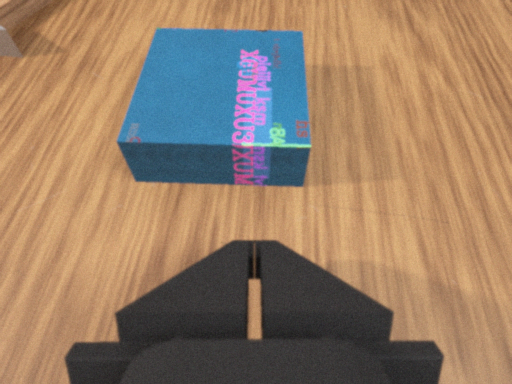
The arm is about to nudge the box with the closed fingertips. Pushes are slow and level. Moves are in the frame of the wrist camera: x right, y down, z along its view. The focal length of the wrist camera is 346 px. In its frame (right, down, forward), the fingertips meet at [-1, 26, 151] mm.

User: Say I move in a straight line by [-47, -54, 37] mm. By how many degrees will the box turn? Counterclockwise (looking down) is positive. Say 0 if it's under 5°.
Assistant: -12
